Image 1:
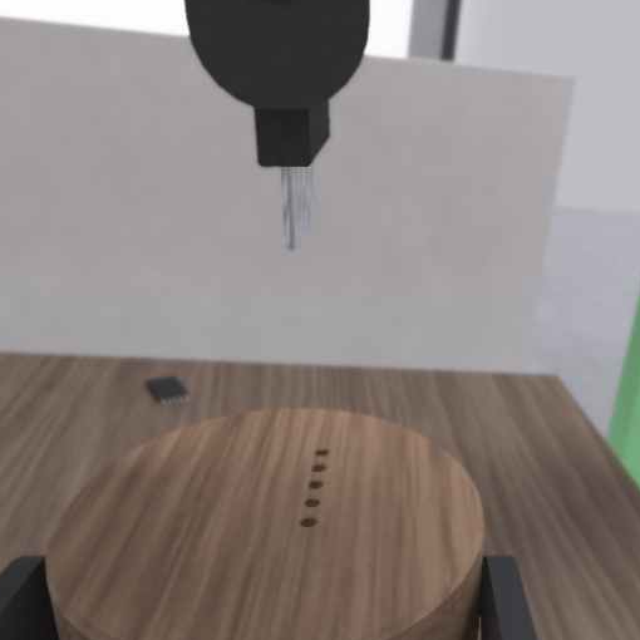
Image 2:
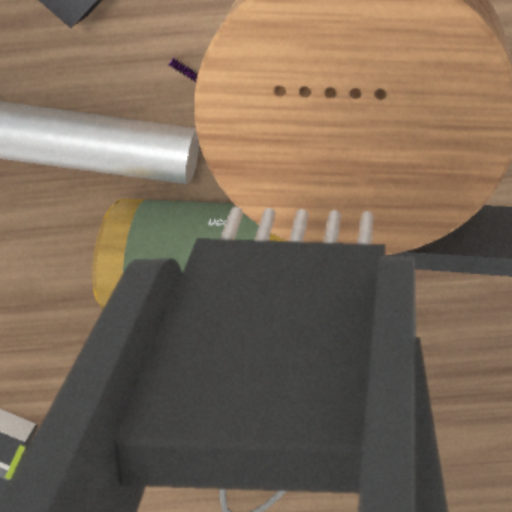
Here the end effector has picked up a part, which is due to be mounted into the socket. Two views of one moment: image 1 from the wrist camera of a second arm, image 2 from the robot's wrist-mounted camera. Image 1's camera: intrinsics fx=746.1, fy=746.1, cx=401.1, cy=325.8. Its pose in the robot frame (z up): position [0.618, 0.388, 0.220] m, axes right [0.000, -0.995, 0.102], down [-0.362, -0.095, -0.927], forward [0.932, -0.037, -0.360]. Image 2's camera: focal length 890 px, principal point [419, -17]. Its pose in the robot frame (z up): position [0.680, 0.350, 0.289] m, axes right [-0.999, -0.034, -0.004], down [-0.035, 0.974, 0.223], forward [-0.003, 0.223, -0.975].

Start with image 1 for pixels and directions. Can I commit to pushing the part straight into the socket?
Yes. It's lined up and straight, so guide it straight in.

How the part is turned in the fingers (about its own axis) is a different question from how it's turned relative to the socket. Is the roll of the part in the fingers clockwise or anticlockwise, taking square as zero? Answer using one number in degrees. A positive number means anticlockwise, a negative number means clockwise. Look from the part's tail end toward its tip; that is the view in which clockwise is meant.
-3
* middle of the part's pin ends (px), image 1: [302, 229]
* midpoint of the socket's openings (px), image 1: [315, 483]
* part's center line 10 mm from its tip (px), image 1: [297, 126]
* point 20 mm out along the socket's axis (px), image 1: [307, 320]
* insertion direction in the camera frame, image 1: [0.00, 0.93, 0.37]
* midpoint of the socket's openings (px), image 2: [330, 93]
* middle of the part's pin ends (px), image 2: [302, 214]
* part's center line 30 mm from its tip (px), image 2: [249, 442]
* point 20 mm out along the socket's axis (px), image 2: [313, 168]
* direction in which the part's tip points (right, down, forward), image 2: [0.01, -0.32, 0.95]
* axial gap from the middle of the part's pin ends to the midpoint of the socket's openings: 29.6 mm
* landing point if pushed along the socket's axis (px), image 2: [329, 93]
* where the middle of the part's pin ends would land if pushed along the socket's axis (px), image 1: [315, 483]
